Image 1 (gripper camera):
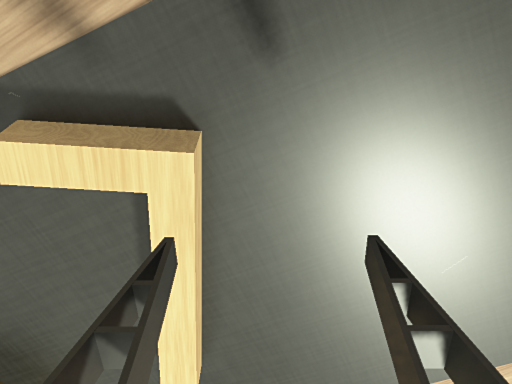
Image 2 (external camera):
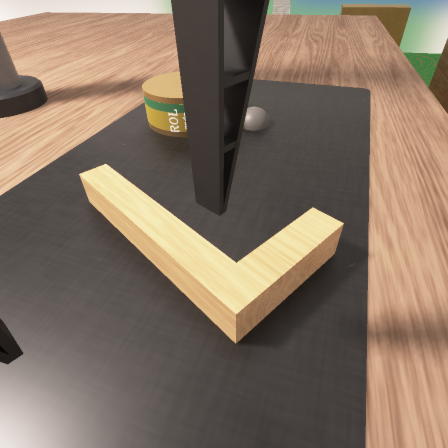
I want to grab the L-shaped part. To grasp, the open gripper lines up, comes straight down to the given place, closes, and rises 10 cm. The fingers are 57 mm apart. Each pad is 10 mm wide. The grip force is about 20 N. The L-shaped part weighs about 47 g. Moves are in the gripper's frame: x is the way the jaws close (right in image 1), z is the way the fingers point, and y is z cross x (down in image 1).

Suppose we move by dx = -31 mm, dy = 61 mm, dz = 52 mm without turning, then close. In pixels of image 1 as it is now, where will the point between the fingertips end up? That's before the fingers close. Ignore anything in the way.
(204, 287)

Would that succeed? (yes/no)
yes

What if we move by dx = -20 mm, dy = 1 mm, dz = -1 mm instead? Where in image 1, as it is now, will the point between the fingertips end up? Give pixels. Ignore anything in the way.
(203, 255)

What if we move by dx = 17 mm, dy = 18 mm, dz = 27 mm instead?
(316, 244)

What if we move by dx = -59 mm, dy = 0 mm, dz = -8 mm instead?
(67, 268)

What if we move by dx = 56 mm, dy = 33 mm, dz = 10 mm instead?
(431, 307)

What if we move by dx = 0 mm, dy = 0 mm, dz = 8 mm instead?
(269, 234)

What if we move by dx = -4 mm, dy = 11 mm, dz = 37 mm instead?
(260, 213)

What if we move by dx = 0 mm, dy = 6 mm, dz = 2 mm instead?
(270, 260)
